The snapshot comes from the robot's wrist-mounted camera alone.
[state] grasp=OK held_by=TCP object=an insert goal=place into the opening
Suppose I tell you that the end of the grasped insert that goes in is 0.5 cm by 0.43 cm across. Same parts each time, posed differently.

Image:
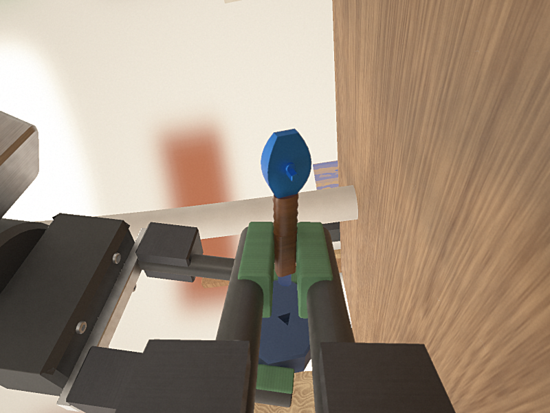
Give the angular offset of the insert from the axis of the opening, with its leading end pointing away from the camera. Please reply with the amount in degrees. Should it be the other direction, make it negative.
-8
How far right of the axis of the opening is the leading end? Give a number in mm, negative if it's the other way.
0.3
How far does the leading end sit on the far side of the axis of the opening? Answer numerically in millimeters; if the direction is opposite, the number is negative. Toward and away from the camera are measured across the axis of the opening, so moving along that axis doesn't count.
3.0
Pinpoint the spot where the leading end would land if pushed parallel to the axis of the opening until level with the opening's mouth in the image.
(285, 311)
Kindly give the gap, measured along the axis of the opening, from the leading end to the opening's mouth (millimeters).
23.8

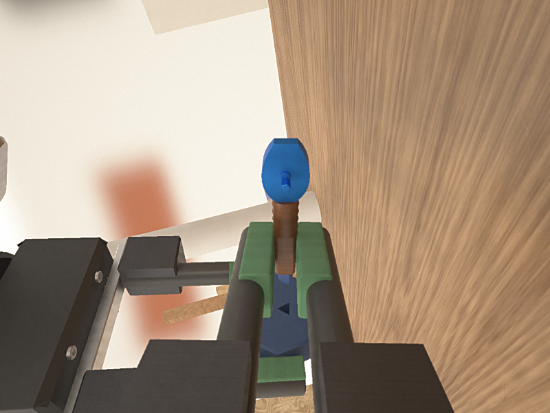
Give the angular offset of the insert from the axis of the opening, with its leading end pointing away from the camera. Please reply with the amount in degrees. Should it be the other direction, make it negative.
0
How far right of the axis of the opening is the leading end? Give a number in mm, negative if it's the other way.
0.0
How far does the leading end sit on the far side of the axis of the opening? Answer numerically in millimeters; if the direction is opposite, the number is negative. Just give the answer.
0.0
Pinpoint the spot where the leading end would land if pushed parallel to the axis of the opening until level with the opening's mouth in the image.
(285, 308)
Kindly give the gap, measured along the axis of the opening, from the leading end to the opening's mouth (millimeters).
21.0

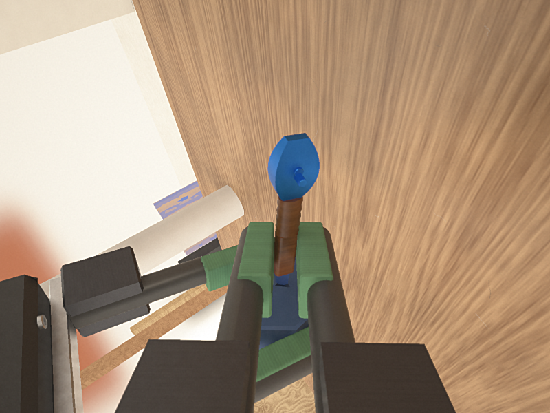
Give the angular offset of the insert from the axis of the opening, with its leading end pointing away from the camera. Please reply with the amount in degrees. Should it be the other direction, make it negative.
-2
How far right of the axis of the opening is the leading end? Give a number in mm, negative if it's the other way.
-0.5
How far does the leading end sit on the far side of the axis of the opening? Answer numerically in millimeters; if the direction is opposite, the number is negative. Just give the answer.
-1.4
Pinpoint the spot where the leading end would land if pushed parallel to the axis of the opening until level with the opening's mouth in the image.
(281, 285)
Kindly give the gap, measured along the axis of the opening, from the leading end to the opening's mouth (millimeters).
1.8

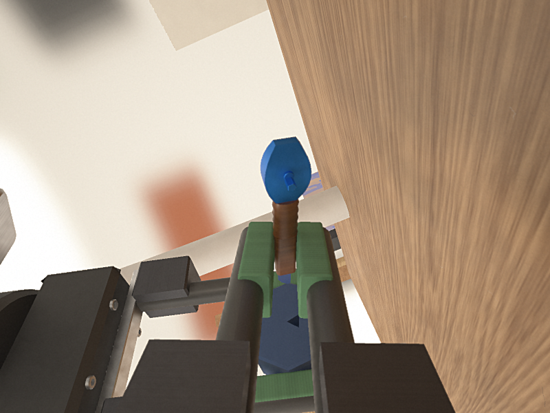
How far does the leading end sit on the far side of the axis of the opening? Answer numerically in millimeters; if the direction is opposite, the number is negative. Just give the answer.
5.7
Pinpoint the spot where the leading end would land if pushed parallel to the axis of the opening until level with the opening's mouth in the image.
(293, 308)
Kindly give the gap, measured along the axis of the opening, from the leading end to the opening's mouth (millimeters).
21.9

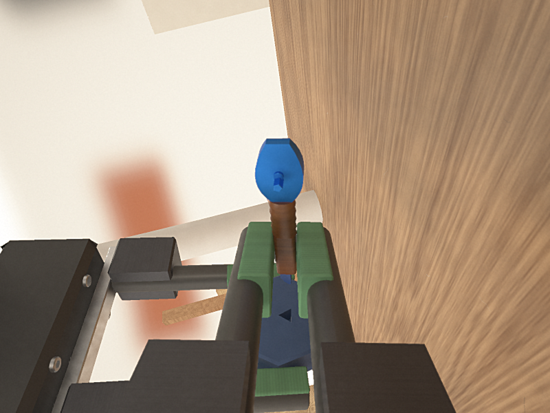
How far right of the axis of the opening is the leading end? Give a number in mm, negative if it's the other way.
0.3
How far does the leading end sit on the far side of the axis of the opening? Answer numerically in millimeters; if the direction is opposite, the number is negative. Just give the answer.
7.1
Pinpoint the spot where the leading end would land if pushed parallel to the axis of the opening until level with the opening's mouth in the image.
(287, 299)
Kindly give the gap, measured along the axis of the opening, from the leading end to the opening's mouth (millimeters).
13.7

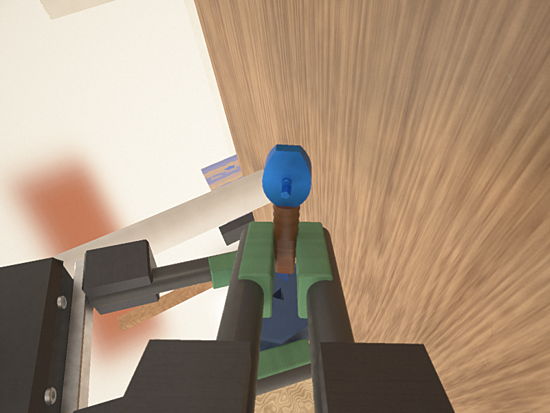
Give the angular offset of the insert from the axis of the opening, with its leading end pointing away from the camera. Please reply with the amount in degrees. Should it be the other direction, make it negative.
0
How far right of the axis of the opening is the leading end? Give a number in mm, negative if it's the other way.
2.4
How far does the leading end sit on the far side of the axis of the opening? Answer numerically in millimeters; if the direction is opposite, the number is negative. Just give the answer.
1.2
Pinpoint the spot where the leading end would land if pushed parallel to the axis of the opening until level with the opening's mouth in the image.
(284, 292)
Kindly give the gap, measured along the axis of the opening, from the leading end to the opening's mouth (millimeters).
10.7

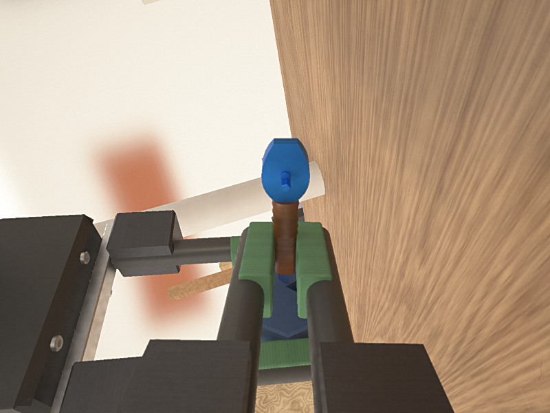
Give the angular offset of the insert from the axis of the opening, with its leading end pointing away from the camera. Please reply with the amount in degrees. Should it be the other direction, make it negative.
-4
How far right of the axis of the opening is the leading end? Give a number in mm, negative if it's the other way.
-3.6
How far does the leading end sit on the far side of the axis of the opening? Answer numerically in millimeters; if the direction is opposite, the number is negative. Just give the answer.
1.6
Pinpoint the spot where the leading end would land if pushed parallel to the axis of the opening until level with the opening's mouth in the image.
(285, 282)
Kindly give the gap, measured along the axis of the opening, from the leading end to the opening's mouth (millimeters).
0.7

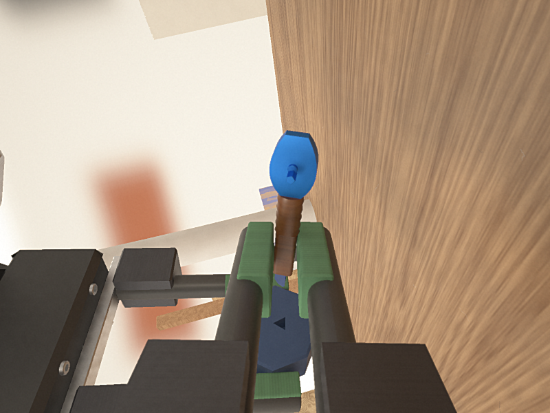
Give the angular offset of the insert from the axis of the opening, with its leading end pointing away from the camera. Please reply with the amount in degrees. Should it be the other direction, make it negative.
-3
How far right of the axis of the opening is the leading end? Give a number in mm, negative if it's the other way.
-0.2
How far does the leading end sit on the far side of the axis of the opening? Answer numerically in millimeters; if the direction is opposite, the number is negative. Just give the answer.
3.0
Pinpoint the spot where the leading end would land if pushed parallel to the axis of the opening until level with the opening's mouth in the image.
(280, 317)
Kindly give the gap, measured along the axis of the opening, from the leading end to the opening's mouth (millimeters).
25.5
